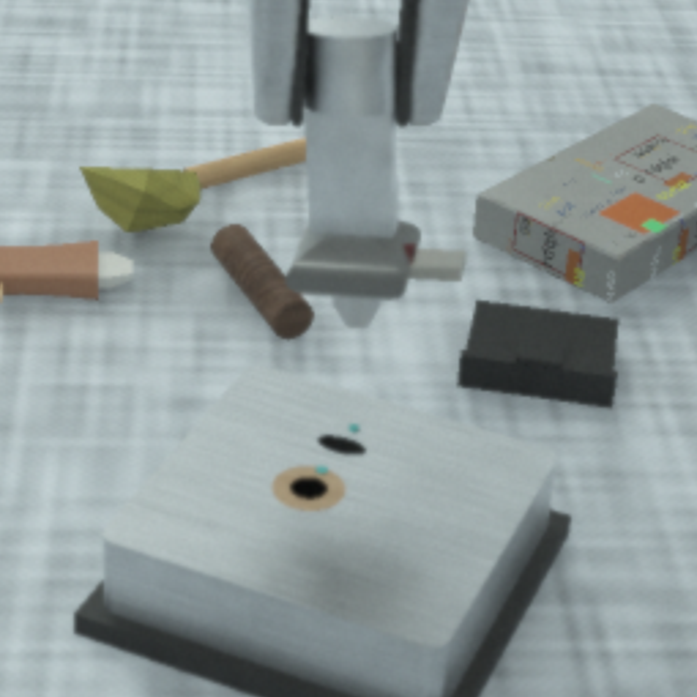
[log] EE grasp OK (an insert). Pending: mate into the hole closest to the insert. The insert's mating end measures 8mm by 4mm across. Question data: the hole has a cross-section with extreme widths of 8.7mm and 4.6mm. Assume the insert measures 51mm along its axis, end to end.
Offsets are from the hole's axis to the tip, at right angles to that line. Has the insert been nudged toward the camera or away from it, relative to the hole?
Away from it
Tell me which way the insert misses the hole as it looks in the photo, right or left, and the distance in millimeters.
Right, 1.2 millimeters
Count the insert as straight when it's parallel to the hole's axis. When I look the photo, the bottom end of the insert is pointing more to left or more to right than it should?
right
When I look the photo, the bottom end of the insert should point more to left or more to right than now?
left
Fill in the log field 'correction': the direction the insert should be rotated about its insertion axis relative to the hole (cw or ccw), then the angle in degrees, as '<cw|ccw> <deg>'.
cw 14
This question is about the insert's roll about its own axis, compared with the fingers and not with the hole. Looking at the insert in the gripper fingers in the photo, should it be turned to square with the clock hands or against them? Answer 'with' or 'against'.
against
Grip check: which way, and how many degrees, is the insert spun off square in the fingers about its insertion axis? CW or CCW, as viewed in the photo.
CW 18°
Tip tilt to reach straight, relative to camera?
2° away from the camera.
